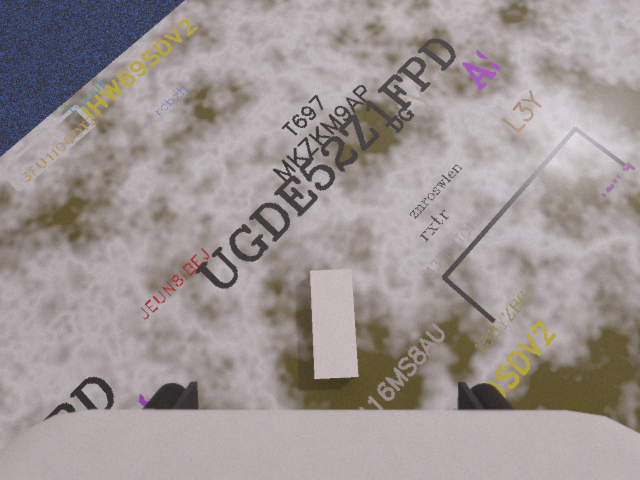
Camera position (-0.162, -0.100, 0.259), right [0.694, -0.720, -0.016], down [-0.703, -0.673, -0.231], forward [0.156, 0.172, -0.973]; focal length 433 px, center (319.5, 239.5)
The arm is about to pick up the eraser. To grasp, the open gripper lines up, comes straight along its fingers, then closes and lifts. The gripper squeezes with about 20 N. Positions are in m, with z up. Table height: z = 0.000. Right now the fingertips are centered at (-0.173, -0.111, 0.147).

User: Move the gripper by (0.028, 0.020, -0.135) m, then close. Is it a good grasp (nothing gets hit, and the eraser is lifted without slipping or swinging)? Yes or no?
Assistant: Yes

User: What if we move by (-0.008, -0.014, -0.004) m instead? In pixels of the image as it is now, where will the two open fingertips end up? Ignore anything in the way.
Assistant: (218, 474) and (476, 475)

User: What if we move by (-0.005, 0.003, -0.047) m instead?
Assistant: (220, 394) and (400, 394)

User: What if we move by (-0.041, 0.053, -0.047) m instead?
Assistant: (52, 366) and (228, 367)

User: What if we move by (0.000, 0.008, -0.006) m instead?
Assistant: (183, 382) and (425, 383)
